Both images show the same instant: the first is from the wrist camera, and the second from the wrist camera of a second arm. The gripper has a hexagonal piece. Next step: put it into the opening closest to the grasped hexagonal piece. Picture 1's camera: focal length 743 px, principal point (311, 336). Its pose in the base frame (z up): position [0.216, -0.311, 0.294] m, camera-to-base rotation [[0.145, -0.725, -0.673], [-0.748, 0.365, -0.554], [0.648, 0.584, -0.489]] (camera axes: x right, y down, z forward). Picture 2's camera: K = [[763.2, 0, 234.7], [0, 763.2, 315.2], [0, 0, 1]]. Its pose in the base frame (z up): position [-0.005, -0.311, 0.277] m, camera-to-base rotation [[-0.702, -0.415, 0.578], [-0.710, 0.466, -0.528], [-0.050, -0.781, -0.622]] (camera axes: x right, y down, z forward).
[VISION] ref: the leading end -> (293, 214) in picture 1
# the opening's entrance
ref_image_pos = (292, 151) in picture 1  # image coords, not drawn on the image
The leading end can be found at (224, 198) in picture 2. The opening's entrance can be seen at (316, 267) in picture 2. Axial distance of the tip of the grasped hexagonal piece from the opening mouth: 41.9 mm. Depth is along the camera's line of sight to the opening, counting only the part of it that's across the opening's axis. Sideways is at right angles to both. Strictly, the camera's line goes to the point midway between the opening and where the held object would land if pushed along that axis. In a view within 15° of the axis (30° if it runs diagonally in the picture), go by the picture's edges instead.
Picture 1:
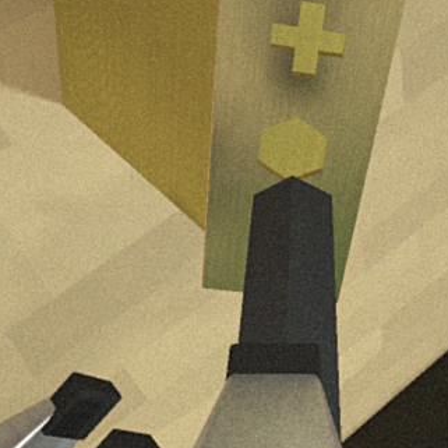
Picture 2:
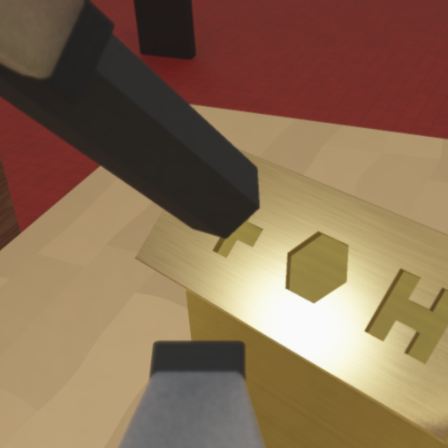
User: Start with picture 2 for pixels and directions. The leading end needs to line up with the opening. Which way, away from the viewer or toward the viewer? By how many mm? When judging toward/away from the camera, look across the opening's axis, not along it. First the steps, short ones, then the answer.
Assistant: Picture 2: leading end at (224, 198), opening at (316, 267)
Picture 1: leading end at (293, 214), opening at (292, 151)
Let g be the gap along the axis, d the offset away from picture 2's camera, and s the offset downward in picture 2
s ≈ 1.0 mm
In picture 2 it looks 27.6 mm out along the axis: 0.54 g + 0.84 d = 27.6
In picture 1 it looks 14.9 mm out along the axis: 0.48 g - 0.84 d - 0.24 s = 14.9
Solving: g = 41.9 mm, d = 5.9 mm
Final answer: Toward, 5.9 mm

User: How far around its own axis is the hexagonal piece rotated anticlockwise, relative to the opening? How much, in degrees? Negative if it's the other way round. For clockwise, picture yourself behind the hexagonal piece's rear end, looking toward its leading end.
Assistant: 8

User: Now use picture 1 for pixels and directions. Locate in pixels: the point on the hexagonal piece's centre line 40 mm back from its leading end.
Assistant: (289, 323)

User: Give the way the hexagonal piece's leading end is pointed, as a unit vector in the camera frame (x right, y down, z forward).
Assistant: [0.00, -0.68, 0.73]

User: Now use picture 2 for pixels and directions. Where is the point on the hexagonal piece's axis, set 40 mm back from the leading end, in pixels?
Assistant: (121, 116)

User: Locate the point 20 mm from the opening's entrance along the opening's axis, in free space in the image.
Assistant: (284, 241)

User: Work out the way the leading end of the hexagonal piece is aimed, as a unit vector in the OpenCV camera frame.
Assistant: [0.50, 0.28, 0.82]

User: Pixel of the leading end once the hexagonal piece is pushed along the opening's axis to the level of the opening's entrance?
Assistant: (299, 258)

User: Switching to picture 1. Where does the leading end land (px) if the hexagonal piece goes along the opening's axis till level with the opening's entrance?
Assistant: (295, 132)
